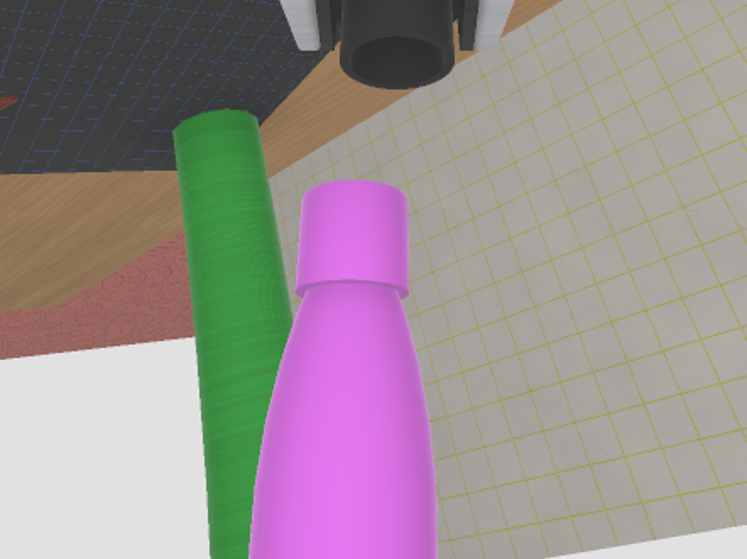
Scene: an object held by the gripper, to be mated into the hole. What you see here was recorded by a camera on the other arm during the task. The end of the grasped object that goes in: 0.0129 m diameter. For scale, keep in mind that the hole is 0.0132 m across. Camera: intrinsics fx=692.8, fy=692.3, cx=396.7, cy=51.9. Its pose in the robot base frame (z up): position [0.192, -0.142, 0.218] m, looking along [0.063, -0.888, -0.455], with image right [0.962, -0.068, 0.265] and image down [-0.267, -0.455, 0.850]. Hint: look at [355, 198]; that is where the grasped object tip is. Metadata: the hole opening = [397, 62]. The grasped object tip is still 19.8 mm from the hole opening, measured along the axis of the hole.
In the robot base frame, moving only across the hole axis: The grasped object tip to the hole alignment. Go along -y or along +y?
-y

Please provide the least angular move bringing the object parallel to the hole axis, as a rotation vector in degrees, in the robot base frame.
[0, 0, 0]

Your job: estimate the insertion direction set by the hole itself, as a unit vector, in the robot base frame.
[0.26, -0.07, -0.96]

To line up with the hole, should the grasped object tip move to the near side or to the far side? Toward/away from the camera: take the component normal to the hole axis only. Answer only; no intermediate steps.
Far side

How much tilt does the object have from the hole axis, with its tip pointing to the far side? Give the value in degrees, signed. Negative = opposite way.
0

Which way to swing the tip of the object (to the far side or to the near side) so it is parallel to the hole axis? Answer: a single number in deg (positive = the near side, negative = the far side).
0

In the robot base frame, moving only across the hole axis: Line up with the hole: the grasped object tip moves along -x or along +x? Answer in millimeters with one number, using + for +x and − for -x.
4.8

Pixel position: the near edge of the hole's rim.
[398, 36]

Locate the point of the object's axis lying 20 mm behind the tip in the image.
[349, 378]

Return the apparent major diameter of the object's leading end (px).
100

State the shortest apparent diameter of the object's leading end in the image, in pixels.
34

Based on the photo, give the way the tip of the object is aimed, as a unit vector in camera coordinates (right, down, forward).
[0.00, -0.86, 0.52]

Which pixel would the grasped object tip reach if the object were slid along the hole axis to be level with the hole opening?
[359, 58]

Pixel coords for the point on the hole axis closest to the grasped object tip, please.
[397, 200]

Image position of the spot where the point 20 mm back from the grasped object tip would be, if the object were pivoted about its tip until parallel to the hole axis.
[349, 378]
